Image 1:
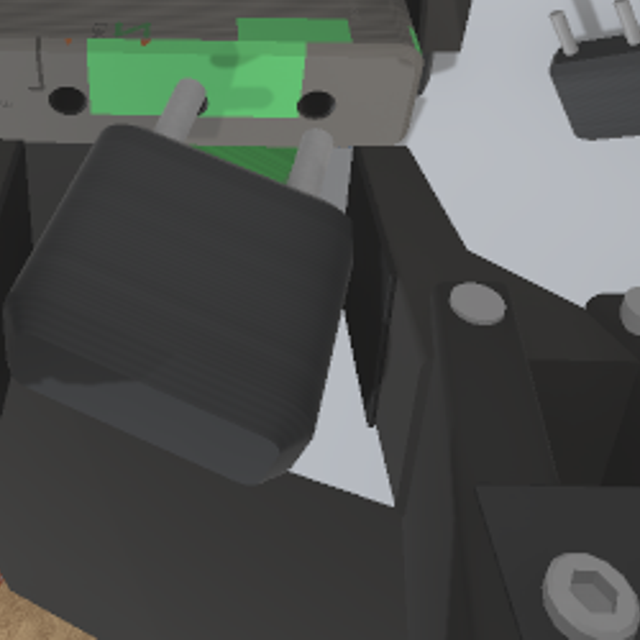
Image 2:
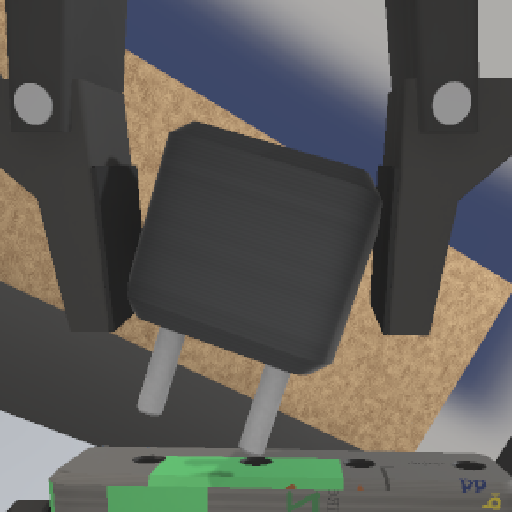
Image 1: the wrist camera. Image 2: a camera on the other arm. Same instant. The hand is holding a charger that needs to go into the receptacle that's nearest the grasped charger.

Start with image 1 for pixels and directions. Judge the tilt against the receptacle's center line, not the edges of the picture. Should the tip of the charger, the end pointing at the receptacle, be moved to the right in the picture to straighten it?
No
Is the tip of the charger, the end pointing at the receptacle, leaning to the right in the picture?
Yes
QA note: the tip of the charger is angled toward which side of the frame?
Right
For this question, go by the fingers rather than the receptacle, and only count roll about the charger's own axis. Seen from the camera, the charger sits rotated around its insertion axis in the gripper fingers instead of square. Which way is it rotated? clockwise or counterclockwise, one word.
clockwise
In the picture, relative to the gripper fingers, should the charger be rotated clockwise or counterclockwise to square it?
It should be rotated counterclockwise.
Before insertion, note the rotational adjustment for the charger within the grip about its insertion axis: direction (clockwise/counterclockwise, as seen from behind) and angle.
Counterclockwise, 11.5°
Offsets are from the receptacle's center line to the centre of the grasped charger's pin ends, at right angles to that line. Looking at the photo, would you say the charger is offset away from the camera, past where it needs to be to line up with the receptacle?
No
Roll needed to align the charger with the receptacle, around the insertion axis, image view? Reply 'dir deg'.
ccw 11.7
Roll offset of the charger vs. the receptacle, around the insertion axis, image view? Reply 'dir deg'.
cw 11.7
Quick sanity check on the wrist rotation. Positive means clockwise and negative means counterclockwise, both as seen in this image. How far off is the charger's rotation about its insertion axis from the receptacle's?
11.7°
